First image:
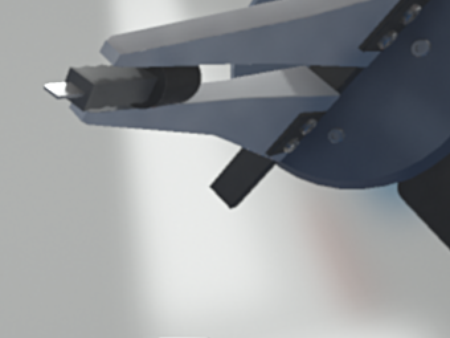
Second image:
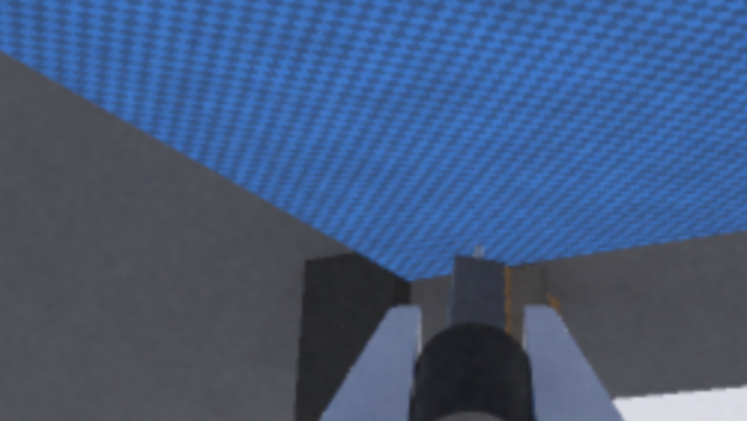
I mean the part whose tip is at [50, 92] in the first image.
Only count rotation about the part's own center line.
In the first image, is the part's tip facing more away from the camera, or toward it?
Toward
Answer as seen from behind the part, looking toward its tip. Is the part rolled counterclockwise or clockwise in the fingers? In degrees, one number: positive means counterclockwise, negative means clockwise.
-9
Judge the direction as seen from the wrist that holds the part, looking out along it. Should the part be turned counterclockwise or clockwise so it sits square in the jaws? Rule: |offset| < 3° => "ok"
Counterclockwise
